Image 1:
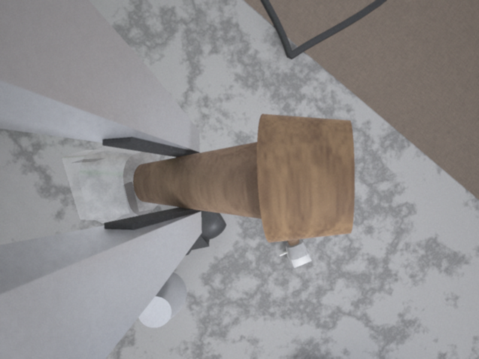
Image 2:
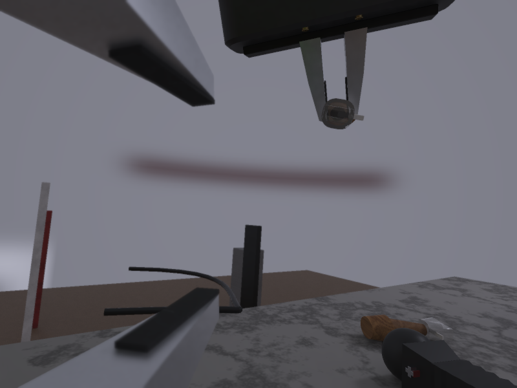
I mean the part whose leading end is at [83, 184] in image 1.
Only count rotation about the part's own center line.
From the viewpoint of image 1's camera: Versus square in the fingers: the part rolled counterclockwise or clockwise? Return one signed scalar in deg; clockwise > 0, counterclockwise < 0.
-17
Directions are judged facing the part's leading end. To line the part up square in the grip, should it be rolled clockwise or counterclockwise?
counterclockwise
